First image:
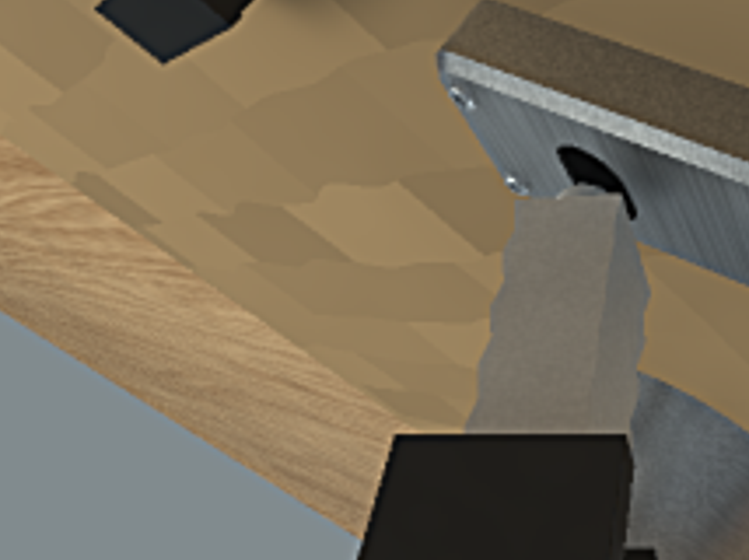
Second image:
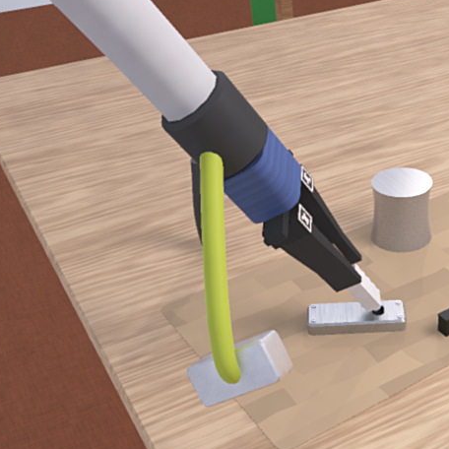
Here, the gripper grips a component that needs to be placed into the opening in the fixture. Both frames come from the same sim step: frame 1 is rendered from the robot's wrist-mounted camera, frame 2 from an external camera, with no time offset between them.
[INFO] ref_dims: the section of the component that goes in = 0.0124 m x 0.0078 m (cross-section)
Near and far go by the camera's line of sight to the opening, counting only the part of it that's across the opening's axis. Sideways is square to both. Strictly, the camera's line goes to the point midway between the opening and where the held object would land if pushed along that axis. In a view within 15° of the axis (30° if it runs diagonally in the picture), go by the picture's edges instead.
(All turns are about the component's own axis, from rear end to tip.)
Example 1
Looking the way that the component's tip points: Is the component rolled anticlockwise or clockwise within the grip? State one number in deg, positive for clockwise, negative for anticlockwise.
-4

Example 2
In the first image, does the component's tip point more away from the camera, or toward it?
away
